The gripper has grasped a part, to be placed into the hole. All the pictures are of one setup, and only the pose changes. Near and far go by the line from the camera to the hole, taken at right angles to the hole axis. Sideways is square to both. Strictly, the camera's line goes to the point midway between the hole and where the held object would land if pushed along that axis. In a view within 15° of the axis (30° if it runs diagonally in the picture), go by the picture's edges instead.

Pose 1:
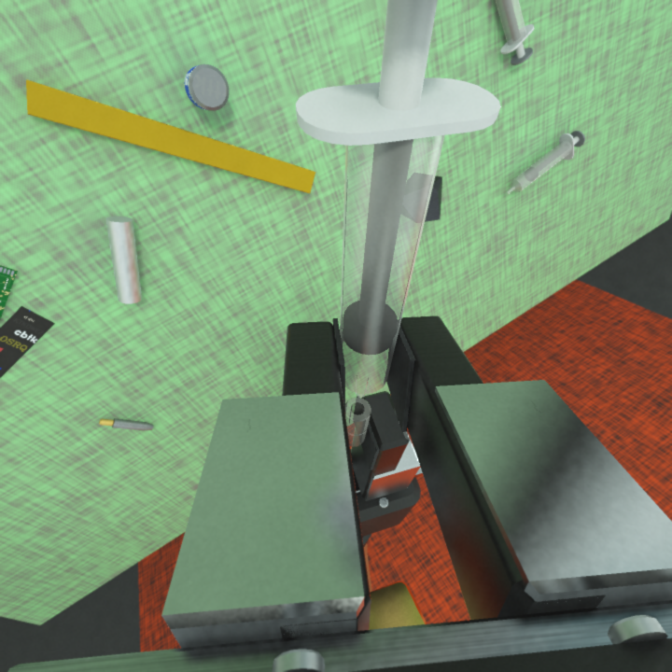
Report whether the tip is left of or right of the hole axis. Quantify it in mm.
0 mm
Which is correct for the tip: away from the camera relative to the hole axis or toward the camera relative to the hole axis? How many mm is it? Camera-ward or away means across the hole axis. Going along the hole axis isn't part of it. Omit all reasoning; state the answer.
Away, 1 mm
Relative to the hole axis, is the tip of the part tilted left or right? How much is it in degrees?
Right, 1°
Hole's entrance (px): (357, 408)
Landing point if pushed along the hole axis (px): (358, 405)
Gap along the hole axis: 8 mm

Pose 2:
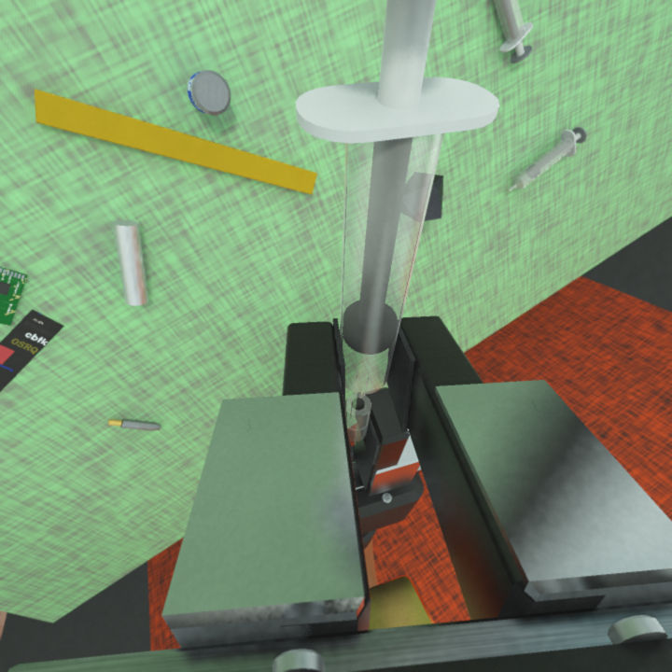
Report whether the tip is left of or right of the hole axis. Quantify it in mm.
0 mm
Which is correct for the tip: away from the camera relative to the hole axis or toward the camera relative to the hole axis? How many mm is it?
Toward, 2 mm
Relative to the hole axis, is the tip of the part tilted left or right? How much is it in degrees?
0°
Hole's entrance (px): (358, 403)
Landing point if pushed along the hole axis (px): (358, 408)
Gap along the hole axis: 10 mm

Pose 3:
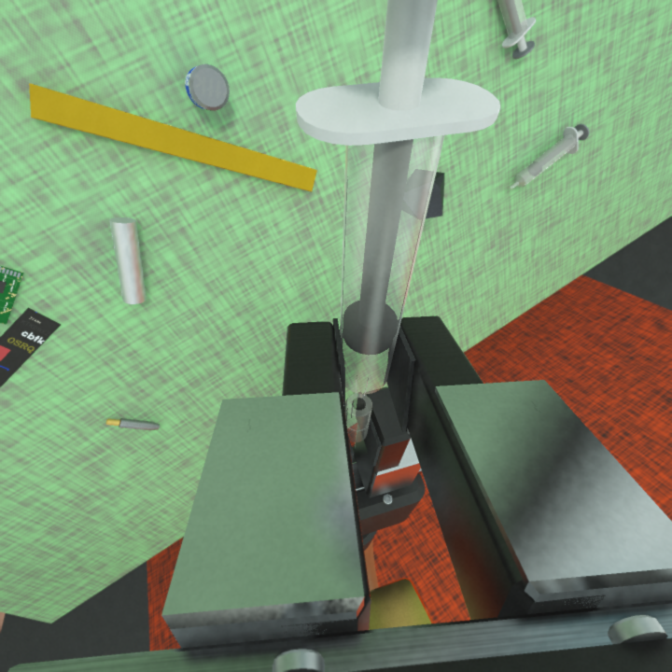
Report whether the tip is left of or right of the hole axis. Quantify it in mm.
0 mm
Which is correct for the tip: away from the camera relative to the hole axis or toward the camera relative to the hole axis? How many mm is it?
0 mm
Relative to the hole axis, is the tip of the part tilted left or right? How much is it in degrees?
0°
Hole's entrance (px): (359, 403)
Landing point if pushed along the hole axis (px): (359, 403)
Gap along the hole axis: 7 mm

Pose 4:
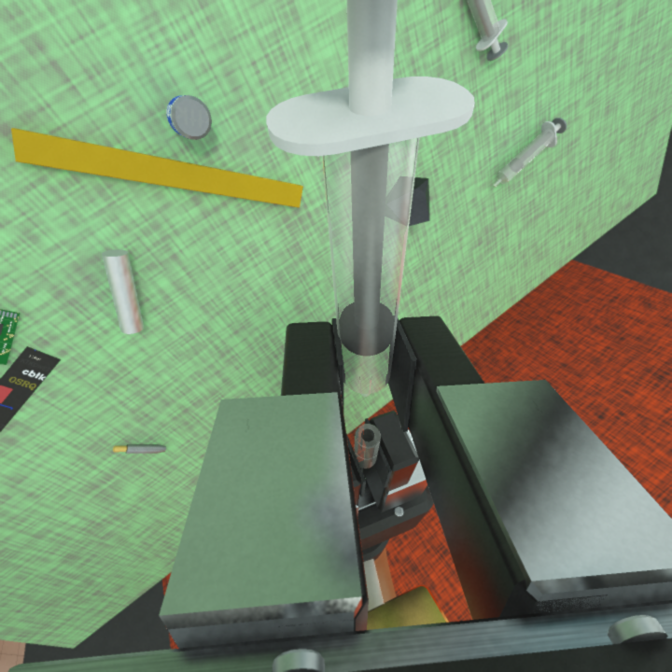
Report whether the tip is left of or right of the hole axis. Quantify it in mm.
Left, 2 mm
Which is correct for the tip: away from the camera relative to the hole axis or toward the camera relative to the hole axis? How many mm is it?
Away, 7 mm
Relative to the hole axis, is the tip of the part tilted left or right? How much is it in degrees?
Right, 2°
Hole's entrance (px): (367, 435)
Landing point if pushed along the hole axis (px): (363, 417)
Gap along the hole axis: 19 mm

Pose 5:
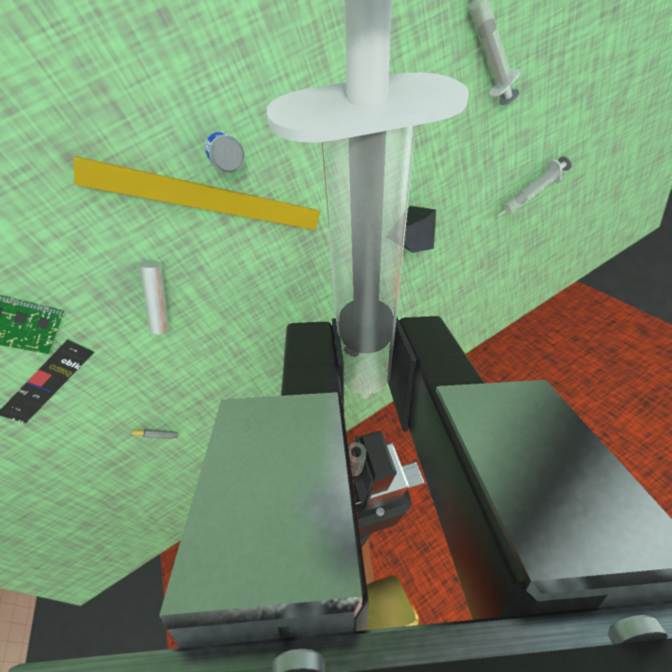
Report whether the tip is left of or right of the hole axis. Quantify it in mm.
0 mm
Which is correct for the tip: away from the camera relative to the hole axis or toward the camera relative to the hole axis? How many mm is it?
0 mm
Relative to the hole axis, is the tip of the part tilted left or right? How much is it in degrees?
Right, 5°
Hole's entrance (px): (356, 451)
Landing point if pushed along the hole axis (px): (355, 451)
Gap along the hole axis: 56 mm

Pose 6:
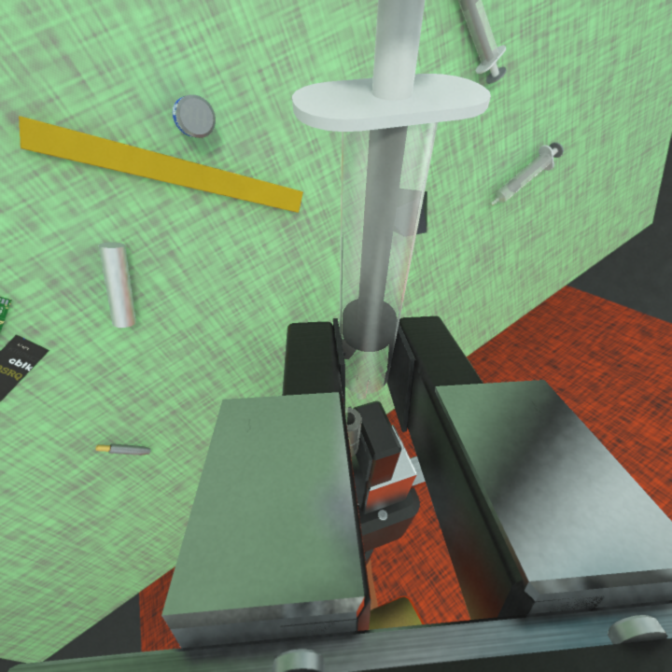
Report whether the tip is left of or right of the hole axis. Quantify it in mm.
Right, 4 mm
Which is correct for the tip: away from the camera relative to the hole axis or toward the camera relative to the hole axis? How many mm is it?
Away, 2 mm
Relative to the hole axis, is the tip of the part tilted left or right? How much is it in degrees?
0°
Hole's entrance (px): (348, 418)
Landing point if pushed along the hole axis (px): (359, 413)
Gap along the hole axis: 12 mm

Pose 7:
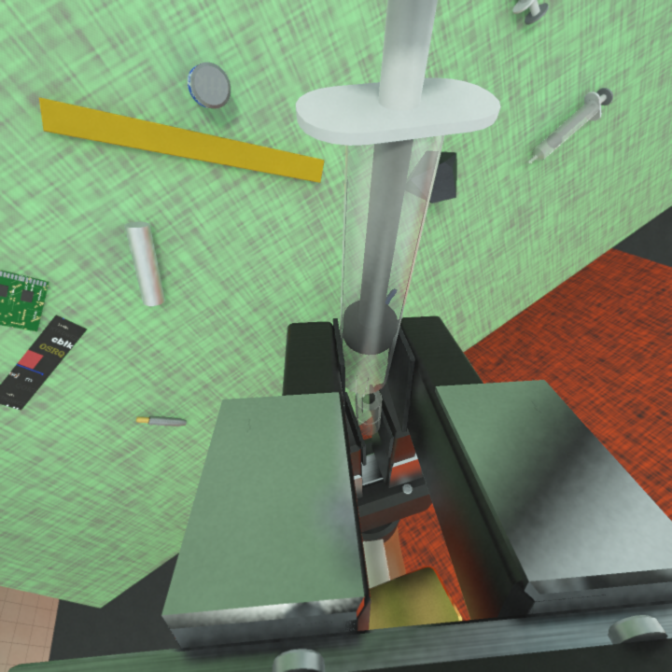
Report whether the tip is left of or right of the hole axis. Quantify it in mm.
Left, 3 mm
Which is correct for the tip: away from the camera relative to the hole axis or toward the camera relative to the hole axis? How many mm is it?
Toward, 1 mm
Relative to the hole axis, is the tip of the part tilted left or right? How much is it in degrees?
Left, 4°
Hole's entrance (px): (368, 397)
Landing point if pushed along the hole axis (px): (360, 401)
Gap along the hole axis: 6 mm

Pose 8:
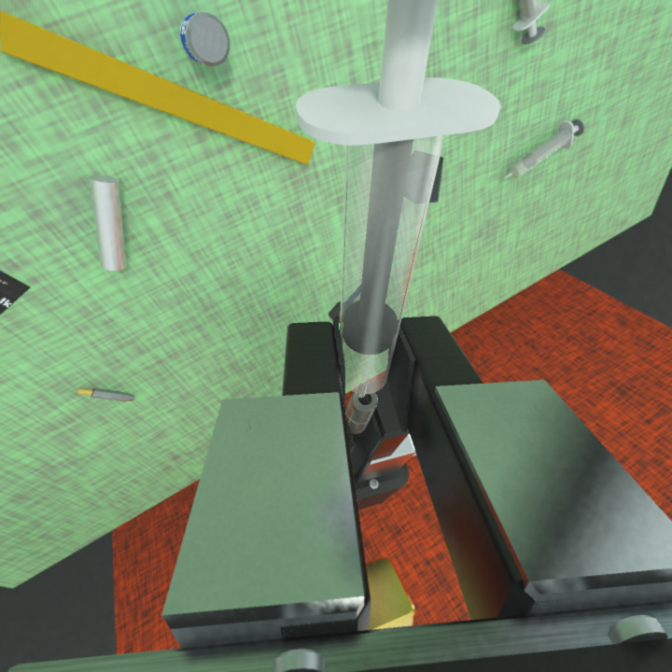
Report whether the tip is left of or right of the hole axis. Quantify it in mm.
Left, 2 mm
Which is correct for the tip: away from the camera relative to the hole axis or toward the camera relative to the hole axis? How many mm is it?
Toward, 2 mm
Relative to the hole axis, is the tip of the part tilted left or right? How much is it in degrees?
Right, 7°
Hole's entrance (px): (365, 398)
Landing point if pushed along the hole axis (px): (357, 400)
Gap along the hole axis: 6 mm
